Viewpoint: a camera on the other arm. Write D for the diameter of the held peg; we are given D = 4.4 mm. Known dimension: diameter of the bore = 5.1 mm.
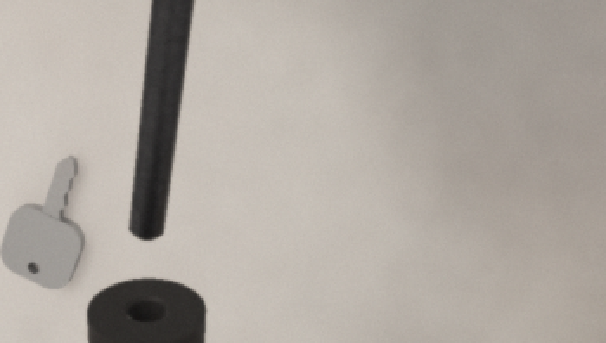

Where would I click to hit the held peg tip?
[145, 235]
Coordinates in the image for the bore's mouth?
[147, 308]
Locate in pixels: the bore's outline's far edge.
[147, 297]
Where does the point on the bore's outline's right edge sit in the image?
[166, 308]
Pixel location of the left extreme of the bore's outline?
[127, 309]
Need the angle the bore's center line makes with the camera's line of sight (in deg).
56.6
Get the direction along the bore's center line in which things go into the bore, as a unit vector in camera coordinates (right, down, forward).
[-0.04, 0.91, 0.40]
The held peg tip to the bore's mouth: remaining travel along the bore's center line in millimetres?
11 mm
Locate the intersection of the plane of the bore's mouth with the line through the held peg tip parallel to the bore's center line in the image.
[146, 308]
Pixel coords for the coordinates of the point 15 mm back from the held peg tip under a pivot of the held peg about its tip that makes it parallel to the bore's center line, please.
[145, 115]
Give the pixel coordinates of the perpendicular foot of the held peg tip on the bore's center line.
[146, 235]
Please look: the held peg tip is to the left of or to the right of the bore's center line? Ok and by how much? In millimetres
0 mm
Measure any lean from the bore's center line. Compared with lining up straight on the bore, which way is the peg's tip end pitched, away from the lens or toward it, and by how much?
Away from the lens, 1.9°
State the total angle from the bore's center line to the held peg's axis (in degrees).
6.4
